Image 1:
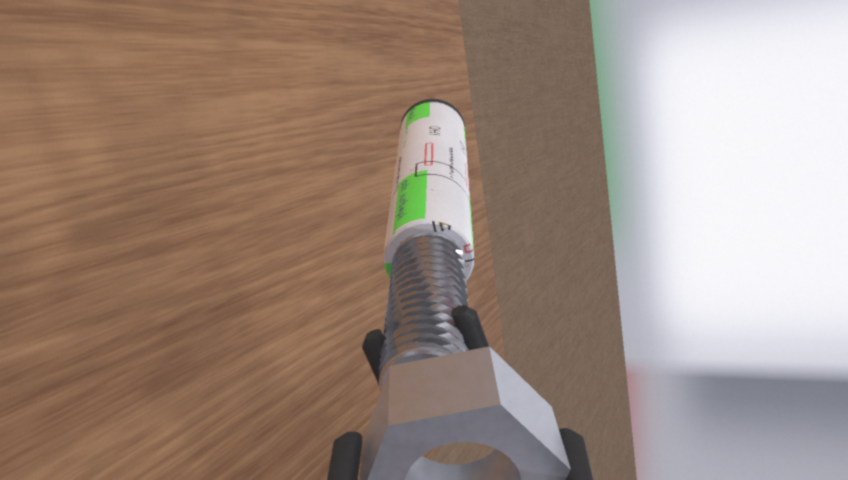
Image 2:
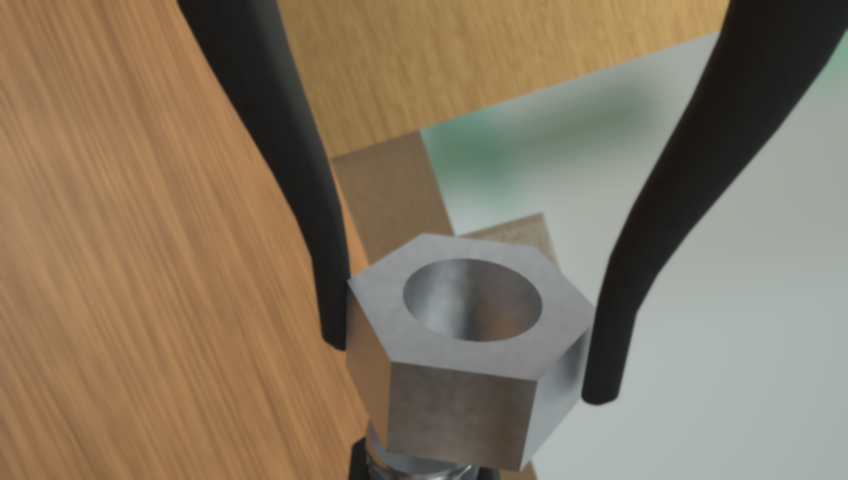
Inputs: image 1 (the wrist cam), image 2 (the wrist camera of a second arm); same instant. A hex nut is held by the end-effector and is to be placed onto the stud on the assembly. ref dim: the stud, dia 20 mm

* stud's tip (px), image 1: [425, 387]
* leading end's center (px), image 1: [456, 423]
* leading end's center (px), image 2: [461, 384]
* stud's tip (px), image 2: [422, 428]
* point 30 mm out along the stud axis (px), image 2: [419, 292]
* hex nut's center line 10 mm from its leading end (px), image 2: [467, 334]
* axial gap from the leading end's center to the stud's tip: 11.5 mm
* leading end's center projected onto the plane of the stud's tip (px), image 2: [460, 431]
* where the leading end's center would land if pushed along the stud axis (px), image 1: [455, 382]
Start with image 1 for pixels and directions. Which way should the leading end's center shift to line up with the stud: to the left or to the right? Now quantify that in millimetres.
6.2 mm left
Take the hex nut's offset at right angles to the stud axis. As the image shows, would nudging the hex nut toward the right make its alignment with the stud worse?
Yes
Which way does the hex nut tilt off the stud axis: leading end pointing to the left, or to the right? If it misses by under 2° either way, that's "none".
left
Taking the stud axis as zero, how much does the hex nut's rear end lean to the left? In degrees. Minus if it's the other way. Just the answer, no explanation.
-3
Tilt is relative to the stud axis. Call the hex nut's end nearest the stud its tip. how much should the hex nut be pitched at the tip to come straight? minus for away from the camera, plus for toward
+6°
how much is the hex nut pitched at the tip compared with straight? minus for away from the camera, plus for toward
-6°
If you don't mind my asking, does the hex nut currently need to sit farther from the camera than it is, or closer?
farther
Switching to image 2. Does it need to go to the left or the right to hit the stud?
left
